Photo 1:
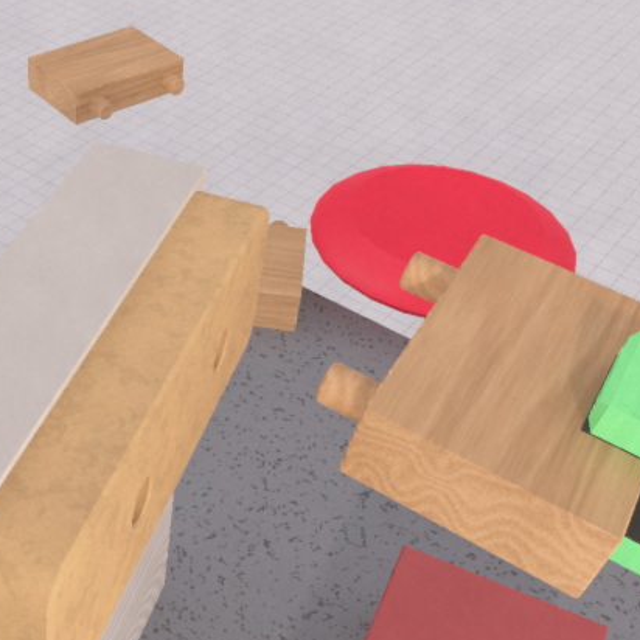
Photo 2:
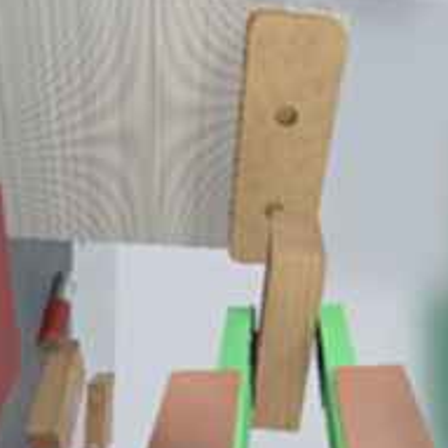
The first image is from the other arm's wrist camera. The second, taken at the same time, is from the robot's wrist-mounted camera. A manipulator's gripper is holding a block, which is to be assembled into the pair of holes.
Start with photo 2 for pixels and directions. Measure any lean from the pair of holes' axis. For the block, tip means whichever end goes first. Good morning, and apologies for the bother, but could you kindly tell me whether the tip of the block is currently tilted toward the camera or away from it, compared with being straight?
Away

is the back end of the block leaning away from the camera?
no

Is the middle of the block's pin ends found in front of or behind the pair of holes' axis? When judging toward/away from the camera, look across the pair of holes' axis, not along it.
Behind

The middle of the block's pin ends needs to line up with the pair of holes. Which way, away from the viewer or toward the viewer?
Toward

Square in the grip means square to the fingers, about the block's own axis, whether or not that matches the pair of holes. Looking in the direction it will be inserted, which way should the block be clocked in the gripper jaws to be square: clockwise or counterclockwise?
Counterclockwise

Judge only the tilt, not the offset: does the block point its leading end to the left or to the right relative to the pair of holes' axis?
Right

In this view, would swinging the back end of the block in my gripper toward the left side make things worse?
Yes
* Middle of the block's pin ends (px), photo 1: [369, 321]
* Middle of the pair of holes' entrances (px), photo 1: [184, 421]
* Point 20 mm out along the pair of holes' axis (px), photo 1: [290, 454]
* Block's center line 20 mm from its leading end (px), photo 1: [465, 367]
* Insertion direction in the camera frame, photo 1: [-0.91, -0.27, 0.32]
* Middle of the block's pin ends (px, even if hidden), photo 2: [283, 277]
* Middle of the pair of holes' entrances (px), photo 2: [279, 167]
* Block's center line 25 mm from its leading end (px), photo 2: [284, 306]
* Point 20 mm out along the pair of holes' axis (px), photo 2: [284, 189]
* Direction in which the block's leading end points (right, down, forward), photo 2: [-0.01, -0.36, 0.93]
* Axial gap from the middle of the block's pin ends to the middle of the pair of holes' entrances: 25 mm
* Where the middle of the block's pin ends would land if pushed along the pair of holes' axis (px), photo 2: [278, 245]
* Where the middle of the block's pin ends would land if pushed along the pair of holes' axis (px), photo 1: [248, 288]
